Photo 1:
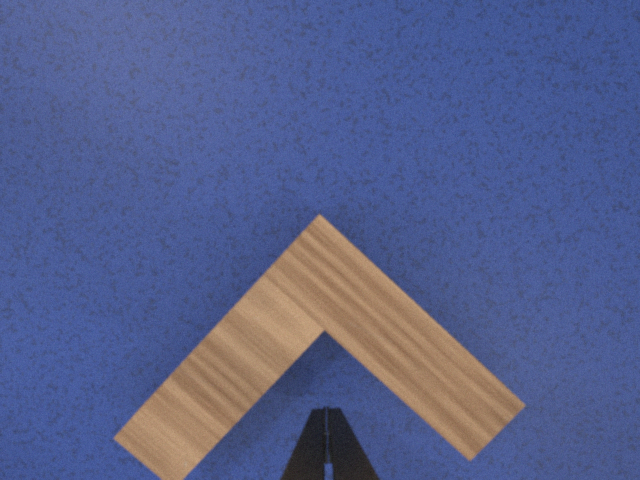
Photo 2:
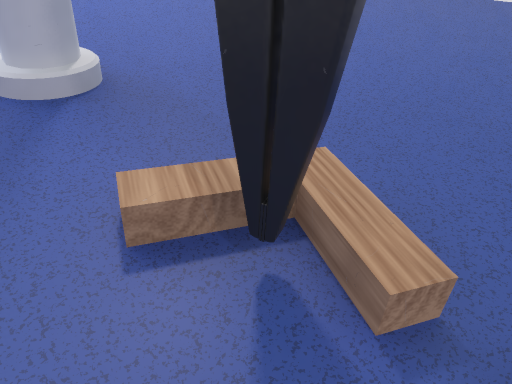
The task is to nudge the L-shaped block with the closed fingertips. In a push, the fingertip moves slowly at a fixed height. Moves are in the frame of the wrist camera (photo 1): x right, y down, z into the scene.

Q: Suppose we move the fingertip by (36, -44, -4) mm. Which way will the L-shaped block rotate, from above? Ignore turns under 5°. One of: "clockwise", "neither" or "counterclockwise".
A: counterclockwise

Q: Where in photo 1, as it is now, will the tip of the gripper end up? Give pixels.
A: (421, 307)
